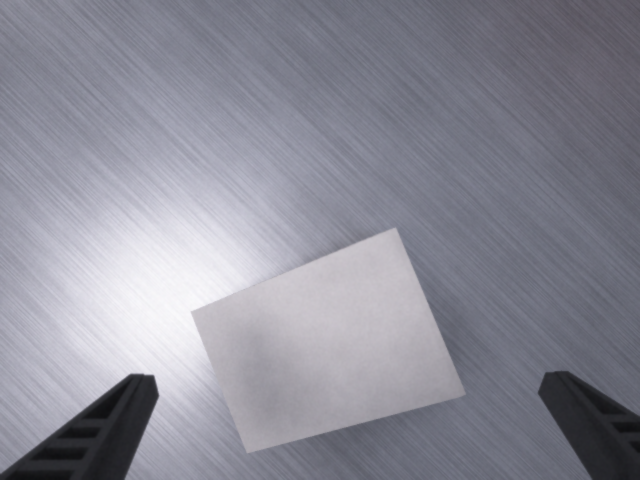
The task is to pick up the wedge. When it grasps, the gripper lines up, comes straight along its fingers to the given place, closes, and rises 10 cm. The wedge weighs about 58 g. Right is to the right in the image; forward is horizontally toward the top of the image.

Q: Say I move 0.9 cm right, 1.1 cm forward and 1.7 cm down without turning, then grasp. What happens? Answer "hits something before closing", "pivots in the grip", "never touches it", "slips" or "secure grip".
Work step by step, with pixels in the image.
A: Open fingertips: (213, 326) and (534, 325)
Their height above the table: 3.5 cm
Way in: clear.
Between the pads: nothing. They close 0.6 cm short of it.
Answer: never touches it
